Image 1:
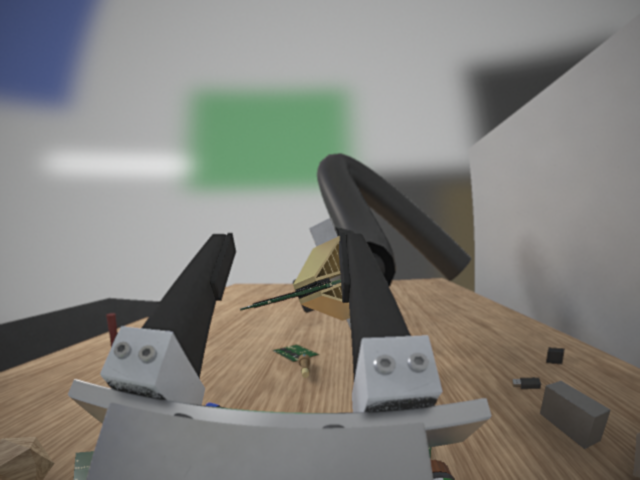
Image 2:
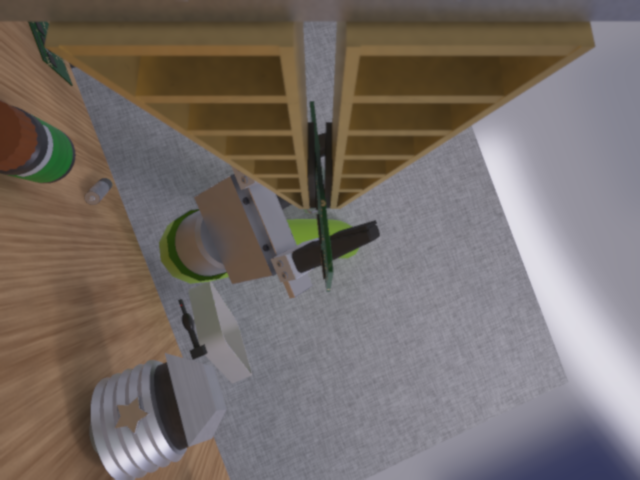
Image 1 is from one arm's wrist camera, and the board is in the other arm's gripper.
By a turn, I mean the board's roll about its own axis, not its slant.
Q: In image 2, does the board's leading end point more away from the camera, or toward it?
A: Away
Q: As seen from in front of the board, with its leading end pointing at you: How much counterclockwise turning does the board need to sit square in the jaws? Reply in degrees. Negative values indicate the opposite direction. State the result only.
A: +6
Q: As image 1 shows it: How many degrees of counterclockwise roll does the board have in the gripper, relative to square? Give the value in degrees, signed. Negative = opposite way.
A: -6
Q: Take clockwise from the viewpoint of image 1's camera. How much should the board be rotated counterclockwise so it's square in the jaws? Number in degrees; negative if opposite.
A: +6
